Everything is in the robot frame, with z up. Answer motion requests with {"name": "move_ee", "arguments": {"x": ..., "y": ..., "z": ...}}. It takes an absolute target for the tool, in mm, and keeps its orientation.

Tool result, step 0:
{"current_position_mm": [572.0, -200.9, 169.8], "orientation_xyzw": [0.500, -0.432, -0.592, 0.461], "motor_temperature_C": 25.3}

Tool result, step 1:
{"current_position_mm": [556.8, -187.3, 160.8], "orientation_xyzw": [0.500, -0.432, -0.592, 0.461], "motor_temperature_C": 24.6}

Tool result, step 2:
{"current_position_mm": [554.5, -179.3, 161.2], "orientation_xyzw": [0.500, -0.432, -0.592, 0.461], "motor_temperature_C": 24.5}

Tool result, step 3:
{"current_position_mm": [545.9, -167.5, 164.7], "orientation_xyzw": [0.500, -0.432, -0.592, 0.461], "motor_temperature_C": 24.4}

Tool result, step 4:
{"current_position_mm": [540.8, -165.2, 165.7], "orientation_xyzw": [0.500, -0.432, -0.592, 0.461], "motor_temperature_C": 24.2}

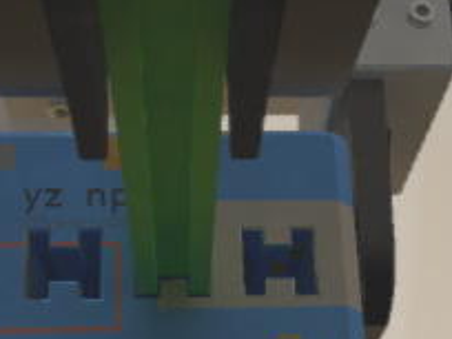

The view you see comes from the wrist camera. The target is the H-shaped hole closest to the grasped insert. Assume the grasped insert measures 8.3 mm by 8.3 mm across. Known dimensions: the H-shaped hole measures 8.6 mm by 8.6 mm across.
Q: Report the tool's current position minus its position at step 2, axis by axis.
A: [-13.7, 14.1, 4.5]
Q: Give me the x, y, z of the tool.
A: [540.8, -165.2, 165.7]
